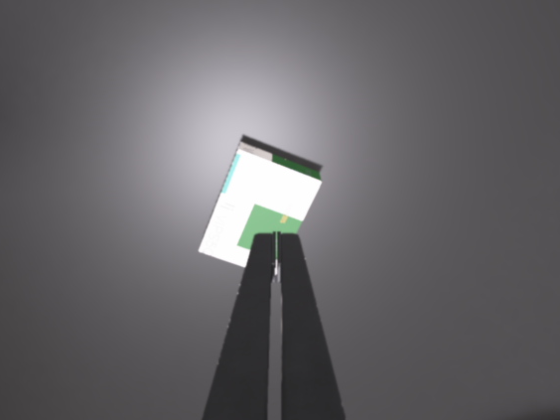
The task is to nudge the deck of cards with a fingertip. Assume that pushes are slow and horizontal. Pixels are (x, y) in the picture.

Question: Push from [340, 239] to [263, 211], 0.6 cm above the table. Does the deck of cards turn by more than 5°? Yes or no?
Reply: No
